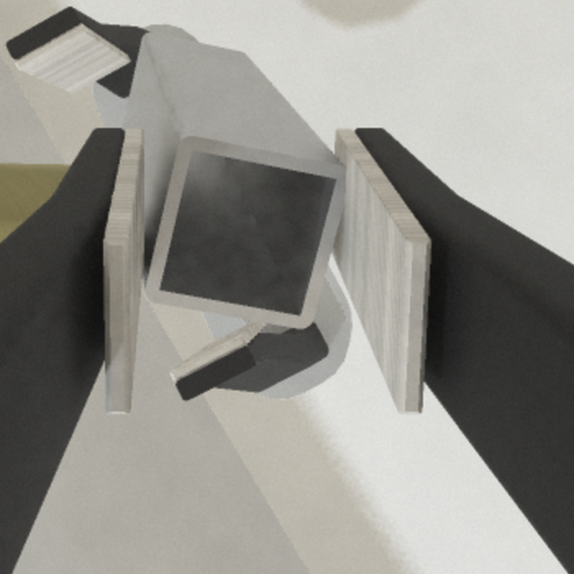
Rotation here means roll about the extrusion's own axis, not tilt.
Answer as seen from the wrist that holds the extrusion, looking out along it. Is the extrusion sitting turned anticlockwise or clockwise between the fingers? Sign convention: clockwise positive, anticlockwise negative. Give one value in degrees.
13
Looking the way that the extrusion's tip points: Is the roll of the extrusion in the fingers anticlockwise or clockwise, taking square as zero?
Clockwise
